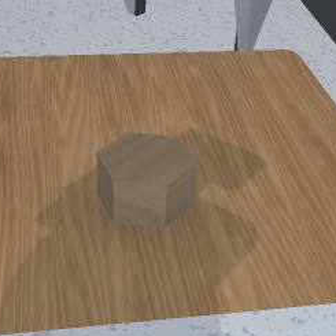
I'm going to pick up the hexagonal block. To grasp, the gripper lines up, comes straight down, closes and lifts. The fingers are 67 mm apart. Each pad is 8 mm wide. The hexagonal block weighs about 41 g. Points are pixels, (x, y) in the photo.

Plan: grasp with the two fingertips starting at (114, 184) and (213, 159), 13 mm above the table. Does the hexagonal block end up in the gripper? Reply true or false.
false
